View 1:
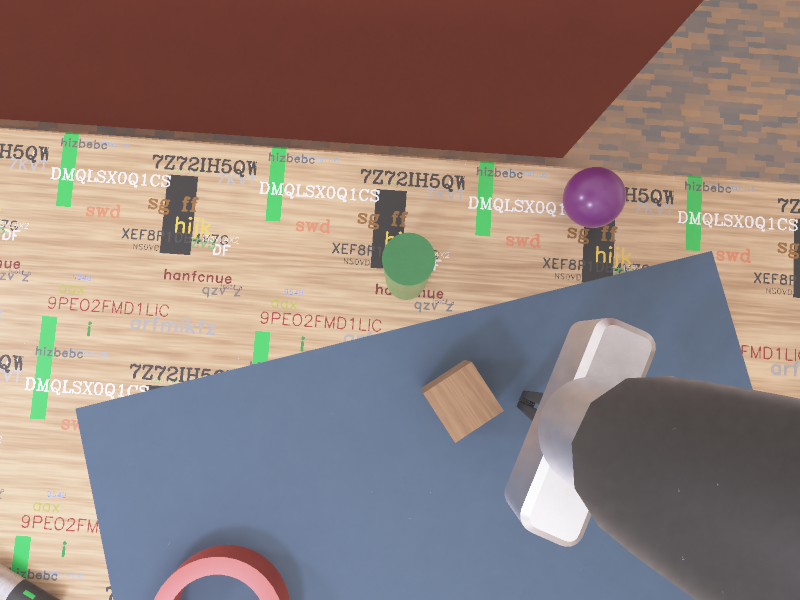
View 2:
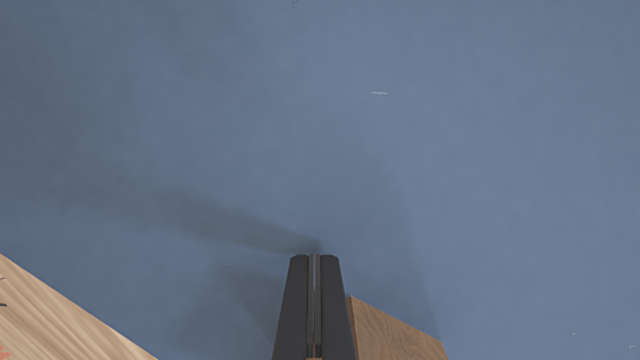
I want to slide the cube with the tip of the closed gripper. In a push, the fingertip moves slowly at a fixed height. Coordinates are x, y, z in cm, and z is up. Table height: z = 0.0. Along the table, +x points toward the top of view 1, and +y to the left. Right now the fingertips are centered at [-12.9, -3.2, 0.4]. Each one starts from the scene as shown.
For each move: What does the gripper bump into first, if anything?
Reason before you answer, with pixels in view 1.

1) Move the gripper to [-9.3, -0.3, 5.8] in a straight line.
Path of the gripper's tip: [522, 399] to [498, 356]
Height above the table: 0.4 cm to 5.8 cm
Nothing is in the way.
Answer: Nothing

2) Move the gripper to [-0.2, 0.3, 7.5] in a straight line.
Path of the gripper's tip: [522, 399] to [491, 226]
Height above the table: 0.4 cm to 7.5 cm
Nothing is in the way.
Answer: Nothing

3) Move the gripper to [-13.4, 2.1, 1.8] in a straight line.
Path of the gripper's tip: [522, 399] to [458, 407]
Height above the table: 0.4 cm to 1.8 cm
After 1.8 cm, a finger hits the cube at [503, 410].
Answer: The cube
